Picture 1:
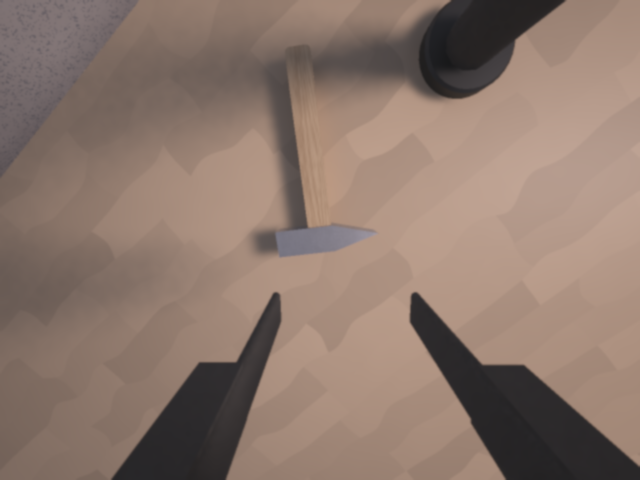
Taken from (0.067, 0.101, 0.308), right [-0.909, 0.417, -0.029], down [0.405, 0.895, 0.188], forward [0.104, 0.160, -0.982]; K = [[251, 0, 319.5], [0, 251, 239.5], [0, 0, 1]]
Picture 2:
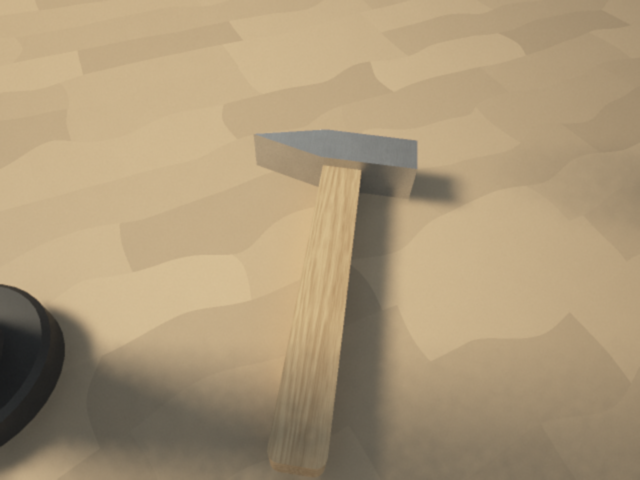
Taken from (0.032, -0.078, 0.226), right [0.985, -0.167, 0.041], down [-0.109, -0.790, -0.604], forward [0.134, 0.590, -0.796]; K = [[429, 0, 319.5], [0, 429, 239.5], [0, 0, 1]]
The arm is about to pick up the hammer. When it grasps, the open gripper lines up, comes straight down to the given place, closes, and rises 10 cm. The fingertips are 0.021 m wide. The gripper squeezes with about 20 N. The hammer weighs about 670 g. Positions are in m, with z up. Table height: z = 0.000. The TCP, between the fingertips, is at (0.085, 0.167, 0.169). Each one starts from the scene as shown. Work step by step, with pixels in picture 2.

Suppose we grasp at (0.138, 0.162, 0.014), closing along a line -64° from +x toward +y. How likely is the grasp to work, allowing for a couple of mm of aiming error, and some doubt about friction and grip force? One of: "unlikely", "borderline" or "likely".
Open fingertips: (362, 116) and (429, 172)
Their height above the table: 0.014 m
Way in: clear.
The fingers overlap it by 0.015 m from their tips.
They meet a corner or a slope.
That's too steep for friction to hold.
Answer: unlikely

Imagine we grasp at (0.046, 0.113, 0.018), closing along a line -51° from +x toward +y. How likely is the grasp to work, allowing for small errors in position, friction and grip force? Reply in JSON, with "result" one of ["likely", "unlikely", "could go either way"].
Open fingertips: (239, 170) and (323, 229)
Their height above the table: 0.018 m
Way in: a finger hits the hammer at (314, 234).
Answer: {"result": "unlikely"}
